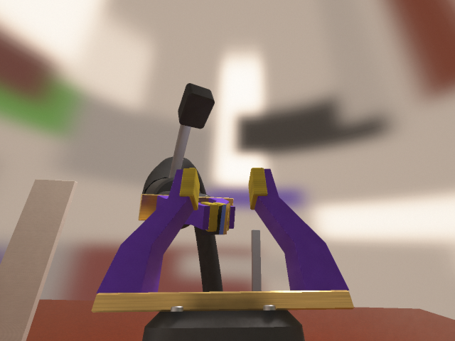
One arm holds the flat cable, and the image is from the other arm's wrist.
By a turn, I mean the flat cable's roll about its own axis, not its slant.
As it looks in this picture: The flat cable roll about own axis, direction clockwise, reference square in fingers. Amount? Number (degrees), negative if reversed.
11
